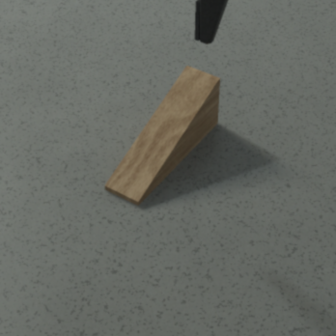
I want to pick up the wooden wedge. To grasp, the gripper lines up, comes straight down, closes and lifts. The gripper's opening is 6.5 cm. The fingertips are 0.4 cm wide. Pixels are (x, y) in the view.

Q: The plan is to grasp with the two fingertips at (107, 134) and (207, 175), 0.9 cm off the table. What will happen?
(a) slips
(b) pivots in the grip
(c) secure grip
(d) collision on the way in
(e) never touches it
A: c
